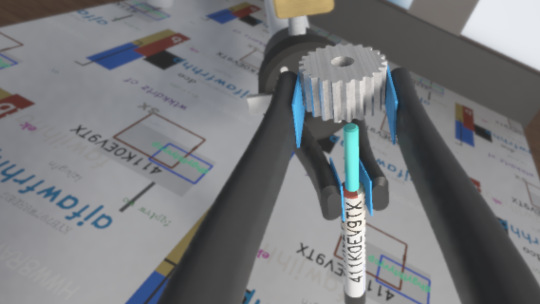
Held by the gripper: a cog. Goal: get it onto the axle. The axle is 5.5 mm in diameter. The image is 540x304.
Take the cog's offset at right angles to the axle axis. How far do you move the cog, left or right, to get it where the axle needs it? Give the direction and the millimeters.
1.9 mm right
